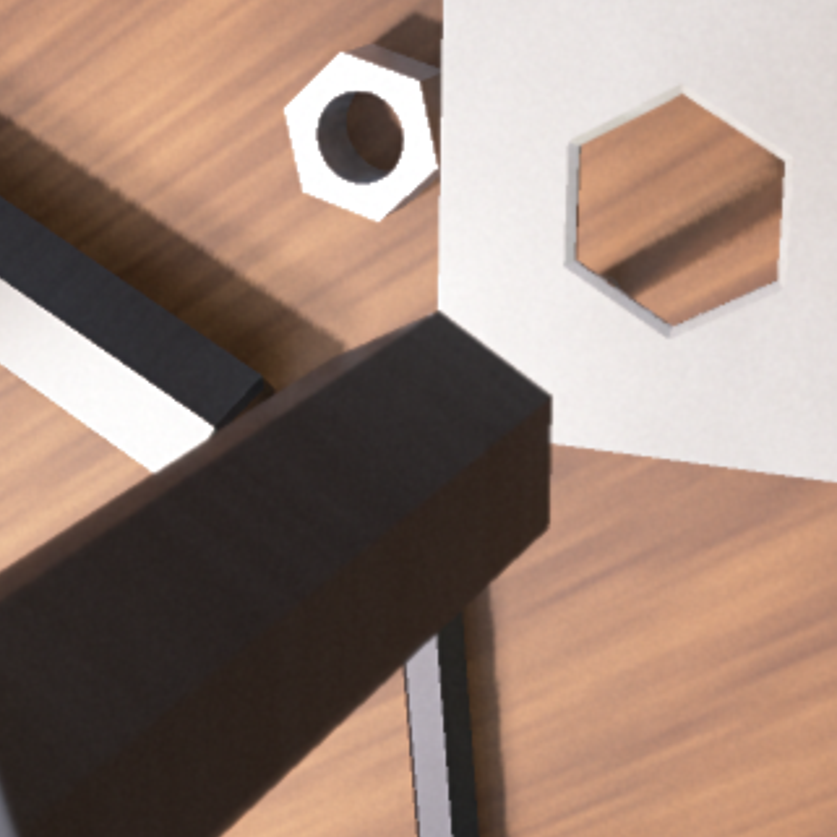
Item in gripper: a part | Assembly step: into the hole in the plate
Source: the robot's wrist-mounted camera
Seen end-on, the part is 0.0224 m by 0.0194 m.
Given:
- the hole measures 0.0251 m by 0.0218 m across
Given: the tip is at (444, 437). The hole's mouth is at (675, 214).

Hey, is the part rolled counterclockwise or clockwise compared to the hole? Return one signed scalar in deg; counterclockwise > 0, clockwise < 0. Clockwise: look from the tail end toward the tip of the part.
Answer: -1
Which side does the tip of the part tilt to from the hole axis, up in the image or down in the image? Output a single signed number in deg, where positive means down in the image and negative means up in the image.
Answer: -4
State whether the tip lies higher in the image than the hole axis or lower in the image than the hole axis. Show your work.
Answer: Tip at (444, 437), hole at (675, 214)
Gap along the axis ≈ 62.2 mm
Pushed straight in, it lands at (654, 268)
Its miss has a component of 56.5 px down in the image
Scale that way ≈ 9.26 px/mm
Offset = 56.5 / 9.26 = 6.1 mm
So: lower
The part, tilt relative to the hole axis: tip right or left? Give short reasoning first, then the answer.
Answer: Tip at (444, 437)
50 mm back along its center line: (99, 704)
If it were straight, that would be at (151, 672)
The difference has a component of 55.3 px left
At about 14.53 px/mm, that's 55.3 / 14.53 = 3.8 mm
Its tail end leans asin(3.8 / 50) = 4° that way, so its tip points right
So: right
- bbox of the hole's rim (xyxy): [573, 101, 782, 323]
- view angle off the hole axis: 19°
